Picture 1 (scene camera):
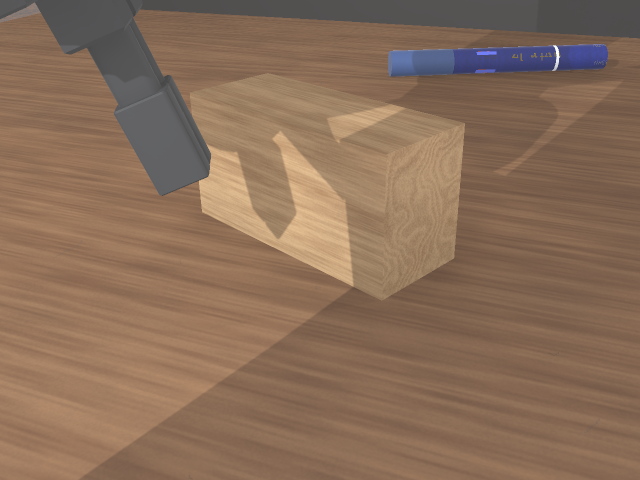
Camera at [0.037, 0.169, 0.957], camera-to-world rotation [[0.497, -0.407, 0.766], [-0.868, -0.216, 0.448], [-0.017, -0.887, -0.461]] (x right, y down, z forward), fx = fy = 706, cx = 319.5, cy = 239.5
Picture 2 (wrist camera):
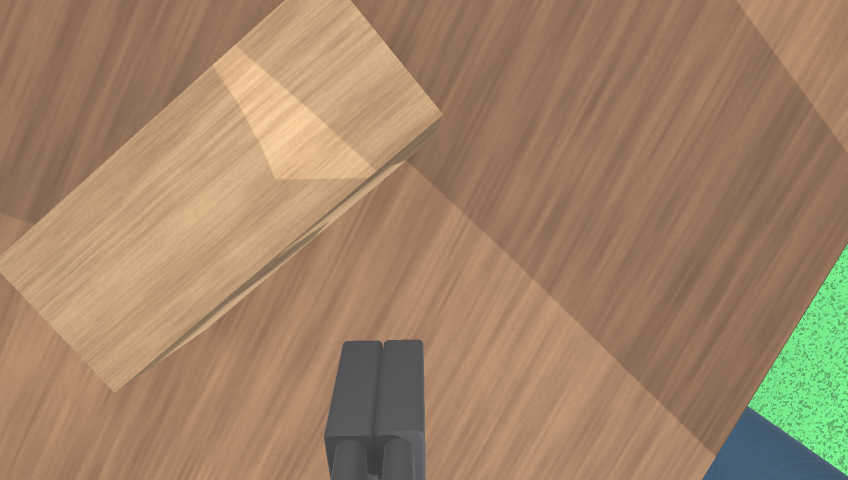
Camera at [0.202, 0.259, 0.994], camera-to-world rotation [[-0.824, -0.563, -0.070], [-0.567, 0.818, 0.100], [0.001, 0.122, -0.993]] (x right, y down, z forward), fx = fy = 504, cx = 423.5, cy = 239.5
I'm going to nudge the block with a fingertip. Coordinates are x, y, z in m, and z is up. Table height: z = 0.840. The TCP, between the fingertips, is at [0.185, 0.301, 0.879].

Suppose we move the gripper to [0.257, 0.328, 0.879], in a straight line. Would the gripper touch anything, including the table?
Yes

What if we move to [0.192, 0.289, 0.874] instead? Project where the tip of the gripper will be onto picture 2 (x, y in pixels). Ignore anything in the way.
[385, 303]

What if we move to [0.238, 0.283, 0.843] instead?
[279, 176]

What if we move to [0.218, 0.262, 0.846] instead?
[370, 154]

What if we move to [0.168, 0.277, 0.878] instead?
[499, 323]

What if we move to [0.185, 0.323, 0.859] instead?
[345, 401]

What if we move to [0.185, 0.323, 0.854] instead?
[348, 394]
